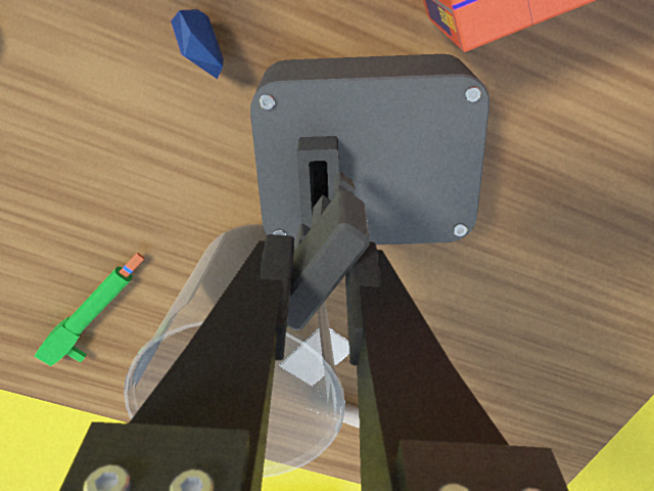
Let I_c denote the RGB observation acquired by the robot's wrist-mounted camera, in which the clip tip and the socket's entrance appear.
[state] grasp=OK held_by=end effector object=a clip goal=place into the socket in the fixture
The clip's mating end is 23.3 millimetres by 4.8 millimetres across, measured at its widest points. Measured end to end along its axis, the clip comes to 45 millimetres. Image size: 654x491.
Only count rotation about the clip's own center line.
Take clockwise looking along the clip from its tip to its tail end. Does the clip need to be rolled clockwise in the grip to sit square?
Yes
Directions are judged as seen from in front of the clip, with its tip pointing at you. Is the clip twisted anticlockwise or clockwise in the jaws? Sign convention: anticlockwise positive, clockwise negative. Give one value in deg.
30
